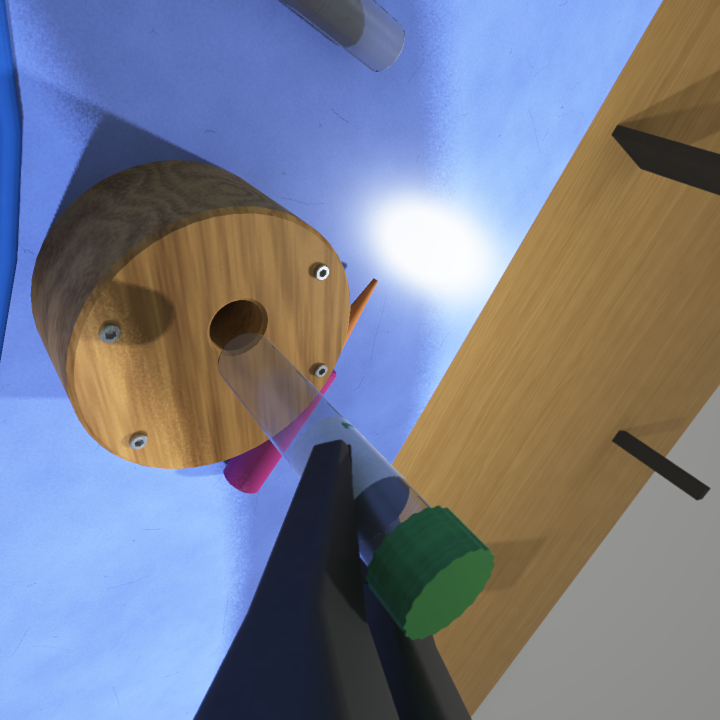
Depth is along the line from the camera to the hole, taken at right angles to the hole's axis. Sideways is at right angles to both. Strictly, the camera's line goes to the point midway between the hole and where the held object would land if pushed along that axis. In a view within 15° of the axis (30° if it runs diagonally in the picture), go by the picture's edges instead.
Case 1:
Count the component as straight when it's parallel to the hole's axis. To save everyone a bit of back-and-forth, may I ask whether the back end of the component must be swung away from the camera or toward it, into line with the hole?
Away
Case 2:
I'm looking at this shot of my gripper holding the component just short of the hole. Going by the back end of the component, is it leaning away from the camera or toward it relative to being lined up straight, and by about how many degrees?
Toward the camera, 4°
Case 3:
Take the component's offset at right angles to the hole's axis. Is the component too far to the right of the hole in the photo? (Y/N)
N
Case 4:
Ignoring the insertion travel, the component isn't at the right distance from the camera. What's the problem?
It's too close to the camera.
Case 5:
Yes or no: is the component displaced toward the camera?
Yes
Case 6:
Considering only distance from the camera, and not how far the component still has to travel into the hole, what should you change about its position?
Move it farther from the camera
